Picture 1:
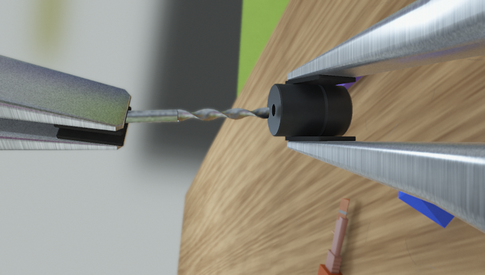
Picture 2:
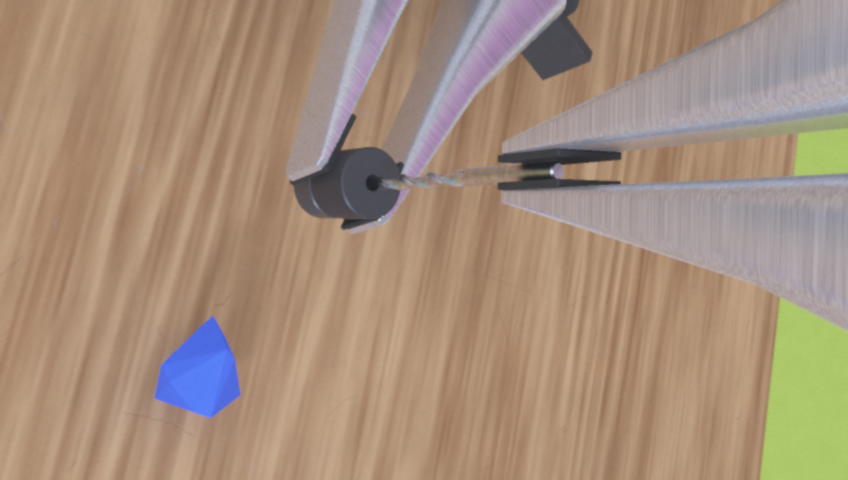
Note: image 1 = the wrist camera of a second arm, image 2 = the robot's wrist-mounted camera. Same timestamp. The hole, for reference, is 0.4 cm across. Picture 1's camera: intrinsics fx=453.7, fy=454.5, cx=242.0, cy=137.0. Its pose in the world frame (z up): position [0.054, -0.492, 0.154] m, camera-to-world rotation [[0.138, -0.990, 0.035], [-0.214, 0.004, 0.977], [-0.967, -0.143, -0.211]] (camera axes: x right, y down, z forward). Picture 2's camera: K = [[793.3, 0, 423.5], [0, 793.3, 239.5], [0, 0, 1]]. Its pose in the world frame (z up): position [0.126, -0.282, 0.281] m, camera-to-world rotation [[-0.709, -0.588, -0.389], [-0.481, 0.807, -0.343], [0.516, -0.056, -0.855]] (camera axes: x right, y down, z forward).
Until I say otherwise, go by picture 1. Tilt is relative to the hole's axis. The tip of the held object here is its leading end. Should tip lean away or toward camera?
toward

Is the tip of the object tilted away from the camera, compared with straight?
Yes

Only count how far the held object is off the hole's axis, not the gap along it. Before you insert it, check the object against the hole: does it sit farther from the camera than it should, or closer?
Closer

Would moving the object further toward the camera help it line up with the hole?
No

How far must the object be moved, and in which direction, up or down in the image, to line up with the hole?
0.9 mm up

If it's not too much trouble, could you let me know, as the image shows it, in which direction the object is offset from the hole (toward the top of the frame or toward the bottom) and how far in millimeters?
Toward the bottom of the frame, 0.9 mm

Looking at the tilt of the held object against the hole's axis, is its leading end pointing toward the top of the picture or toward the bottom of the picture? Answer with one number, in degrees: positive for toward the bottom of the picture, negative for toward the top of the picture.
-2

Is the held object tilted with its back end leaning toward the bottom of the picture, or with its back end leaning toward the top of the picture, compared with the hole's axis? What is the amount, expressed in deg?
down, 2°
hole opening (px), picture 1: (273, 110)
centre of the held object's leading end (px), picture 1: (268, 113)
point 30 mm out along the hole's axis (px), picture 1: (180, 108)
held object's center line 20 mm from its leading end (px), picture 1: (207, 114)
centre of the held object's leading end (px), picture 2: (381, 183)
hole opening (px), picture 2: (372, 183)
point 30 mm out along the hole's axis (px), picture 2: (454, 178)
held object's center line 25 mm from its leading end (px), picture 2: (454, 178)
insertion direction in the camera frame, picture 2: [-0.61, -0.03, 0.79]
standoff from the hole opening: 1.9 mm
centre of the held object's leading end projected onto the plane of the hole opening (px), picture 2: (376, 183)
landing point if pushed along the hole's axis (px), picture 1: (274, 113)
